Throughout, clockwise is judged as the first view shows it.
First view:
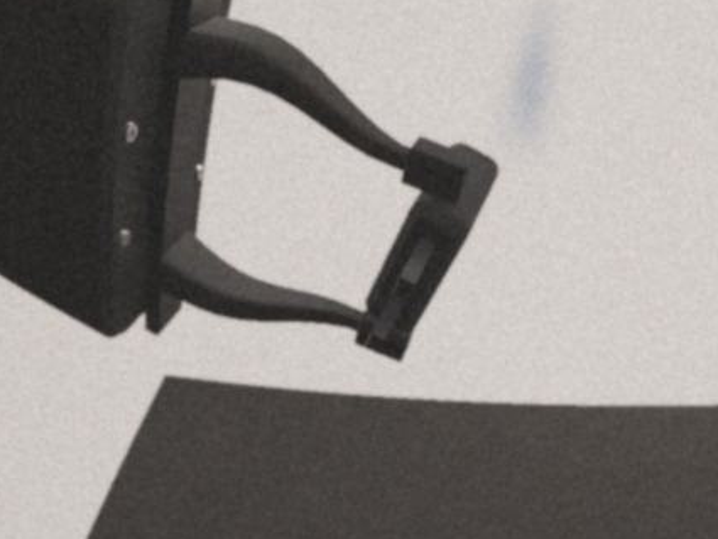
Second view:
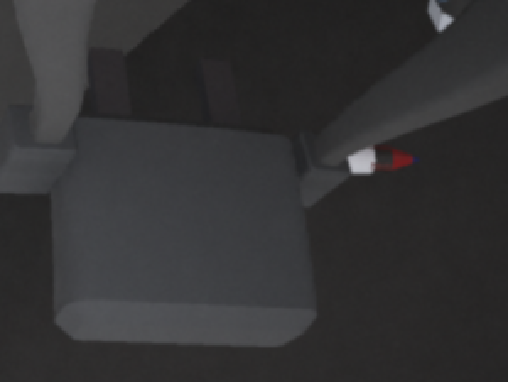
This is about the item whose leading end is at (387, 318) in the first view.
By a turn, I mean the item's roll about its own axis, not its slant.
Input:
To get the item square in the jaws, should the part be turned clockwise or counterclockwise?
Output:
counterclockwise
